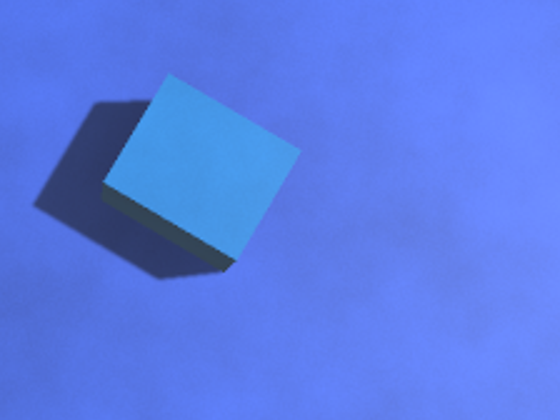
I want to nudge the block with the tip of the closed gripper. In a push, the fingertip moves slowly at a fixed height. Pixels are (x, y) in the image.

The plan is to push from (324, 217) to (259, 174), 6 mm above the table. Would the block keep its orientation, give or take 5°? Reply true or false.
false
